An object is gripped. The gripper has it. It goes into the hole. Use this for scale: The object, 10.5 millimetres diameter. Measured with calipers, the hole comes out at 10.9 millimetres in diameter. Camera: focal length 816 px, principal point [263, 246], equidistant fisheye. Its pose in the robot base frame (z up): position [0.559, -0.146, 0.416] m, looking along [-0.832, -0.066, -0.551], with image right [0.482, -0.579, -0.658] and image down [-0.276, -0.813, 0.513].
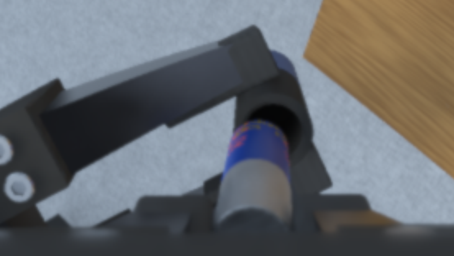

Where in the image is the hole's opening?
[273, 133]
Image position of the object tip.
[258, 149]
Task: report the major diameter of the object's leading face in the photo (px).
57 px
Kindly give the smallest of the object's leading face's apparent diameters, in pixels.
54 px
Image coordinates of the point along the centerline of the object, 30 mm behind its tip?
[254, 207]
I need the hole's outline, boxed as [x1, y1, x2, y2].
[243, 104, 302, 161]
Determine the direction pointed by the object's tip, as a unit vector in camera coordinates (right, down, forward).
[0.01, -0.39, 0.92]
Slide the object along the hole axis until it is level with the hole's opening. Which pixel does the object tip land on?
[257, 137]
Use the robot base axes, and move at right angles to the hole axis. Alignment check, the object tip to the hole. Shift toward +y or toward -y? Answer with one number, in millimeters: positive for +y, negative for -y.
-1
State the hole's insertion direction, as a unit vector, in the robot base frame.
[-0.68, 0.25, -0.69]
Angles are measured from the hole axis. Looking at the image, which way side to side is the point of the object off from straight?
Right
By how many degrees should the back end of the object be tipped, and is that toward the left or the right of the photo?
2°, toward the right.
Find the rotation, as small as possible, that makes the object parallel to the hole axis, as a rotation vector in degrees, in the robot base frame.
[1, 2, 0]
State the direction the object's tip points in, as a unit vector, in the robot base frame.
[-0.65, 0.25, -0.72]
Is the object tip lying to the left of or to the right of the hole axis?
left
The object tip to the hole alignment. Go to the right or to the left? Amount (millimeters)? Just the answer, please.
right, 3 mm
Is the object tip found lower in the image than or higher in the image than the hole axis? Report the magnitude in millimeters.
lower, 1 mm
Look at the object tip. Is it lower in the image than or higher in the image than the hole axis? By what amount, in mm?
lower, 1 mm
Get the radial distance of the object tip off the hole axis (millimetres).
3 mm
